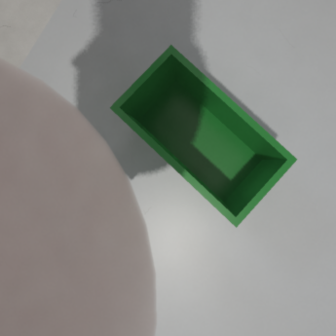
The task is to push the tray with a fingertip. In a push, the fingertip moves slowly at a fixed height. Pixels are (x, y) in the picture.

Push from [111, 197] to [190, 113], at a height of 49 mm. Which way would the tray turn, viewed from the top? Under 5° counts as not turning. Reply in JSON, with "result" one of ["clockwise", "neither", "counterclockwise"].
{"result": "clockwise"}
